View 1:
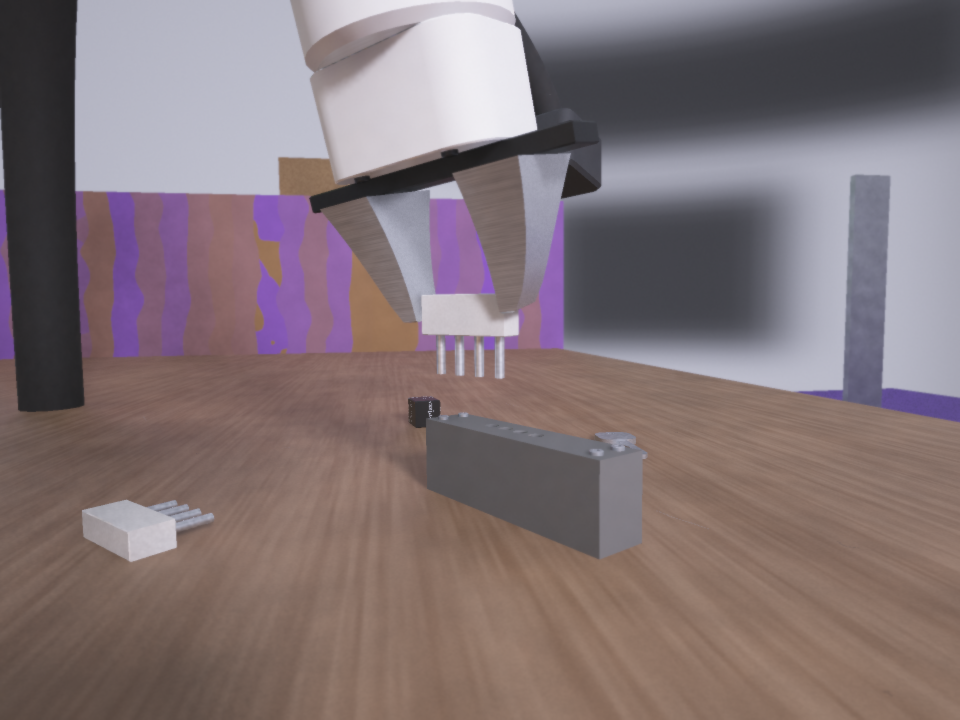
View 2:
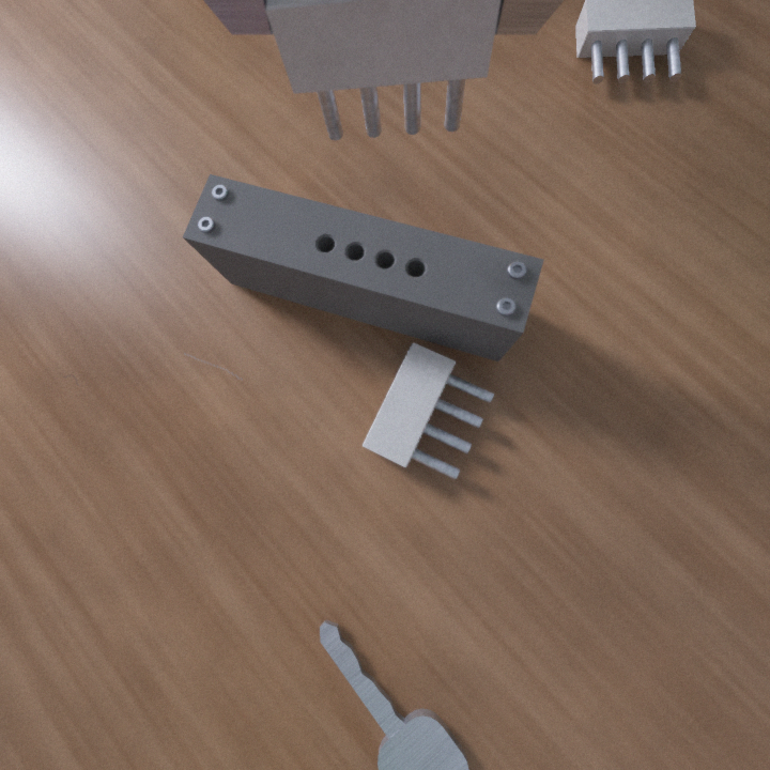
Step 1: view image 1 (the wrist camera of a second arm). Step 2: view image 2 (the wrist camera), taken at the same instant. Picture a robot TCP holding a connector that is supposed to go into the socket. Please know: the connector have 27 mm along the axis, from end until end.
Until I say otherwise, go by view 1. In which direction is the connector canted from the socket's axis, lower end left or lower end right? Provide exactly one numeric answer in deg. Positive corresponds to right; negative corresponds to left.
0
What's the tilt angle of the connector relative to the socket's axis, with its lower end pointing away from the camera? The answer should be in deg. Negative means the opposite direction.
1
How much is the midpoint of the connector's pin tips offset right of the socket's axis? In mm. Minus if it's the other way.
-14.9
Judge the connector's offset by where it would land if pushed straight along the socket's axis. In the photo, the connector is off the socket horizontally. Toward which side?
The left side
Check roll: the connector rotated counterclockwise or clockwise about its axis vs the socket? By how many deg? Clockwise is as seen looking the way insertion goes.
Counterclockwise, 19°
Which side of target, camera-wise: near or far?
Near.
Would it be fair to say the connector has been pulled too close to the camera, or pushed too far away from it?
pulled
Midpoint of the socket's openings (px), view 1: [512, 430]
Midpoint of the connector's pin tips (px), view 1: [469, 375]
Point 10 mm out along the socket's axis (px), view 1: [512, 402]
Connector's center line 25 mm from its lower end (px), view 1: [468, 301]
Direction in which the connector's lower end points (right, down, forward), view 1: [0.01, 1.00, 0.09]
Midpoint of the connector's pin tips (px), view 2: [393, 129]
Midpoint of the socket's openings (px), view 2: [370, 255]
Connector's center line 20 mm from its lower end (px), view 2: [385, 26]
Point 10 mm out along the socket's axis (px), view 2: [365, 233]
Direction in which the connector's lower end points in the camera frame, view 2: [0.09, 0.19, 0.98]
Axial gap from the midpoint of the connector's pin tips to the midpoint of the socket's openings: 20.7 mm
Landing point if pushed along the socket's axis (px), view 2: [397, 194]
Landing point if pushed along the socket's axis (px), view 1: [470, 436]
